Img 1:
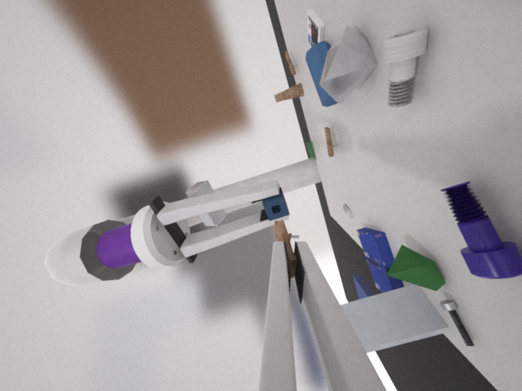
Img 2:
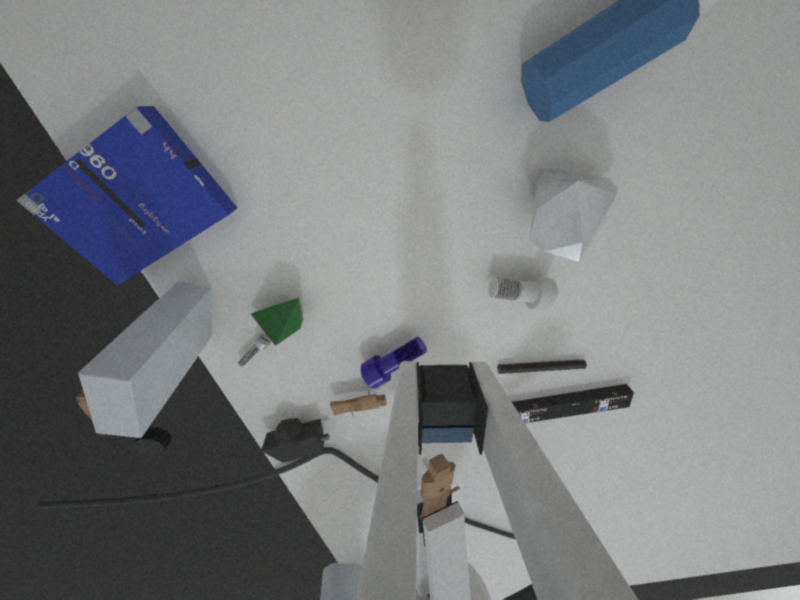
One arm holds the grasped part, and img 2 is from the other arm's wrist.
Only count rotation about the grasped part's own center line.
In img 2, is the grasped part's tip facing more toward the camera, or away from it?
Toward
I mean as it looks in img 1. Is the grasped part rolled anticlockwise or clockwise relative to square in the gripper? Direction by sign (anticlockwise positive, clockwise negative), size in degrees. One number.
-6
